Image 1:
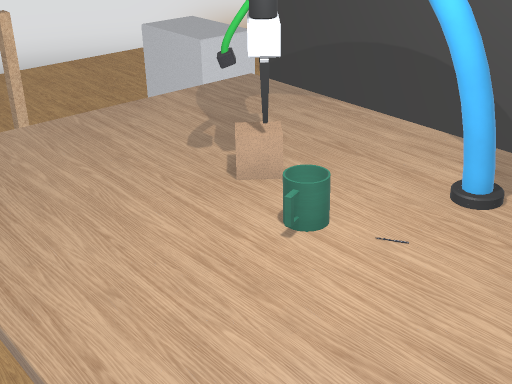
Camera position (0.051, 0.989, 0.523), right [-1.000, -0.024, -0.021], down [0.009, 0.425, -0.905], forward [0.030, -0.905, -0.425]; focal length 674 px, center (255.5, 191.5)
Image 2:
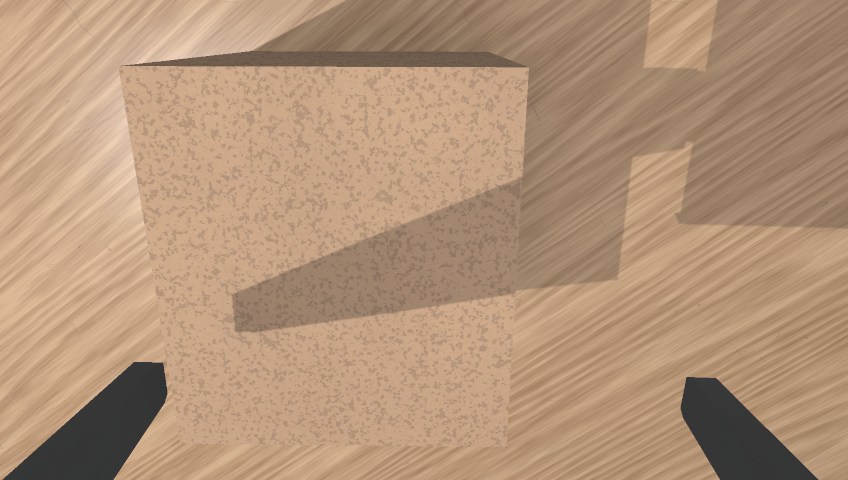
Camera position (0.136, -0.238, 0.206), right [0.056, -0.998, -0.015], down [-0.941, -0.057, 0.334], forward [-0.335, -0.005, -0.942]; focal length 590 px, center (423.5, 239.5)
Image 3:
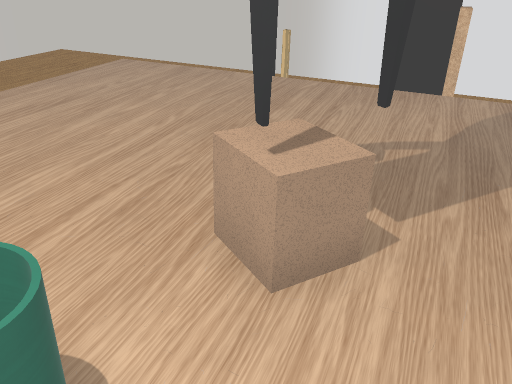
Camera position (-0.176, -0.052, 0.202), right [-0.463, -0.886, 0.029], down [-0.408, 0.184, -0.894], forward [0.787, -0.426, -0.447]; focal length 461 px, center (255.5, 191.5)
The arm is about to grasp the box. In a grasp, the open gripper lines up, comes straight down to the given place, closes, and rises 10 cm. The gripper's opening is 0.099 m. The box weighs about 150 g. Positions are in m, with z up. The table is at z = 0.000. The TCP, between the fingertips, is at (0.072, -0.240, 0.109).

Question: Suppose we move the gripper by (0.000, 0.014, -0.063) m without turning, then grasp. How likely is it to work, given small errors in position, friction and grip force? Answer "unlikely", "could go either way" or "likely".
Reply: likely
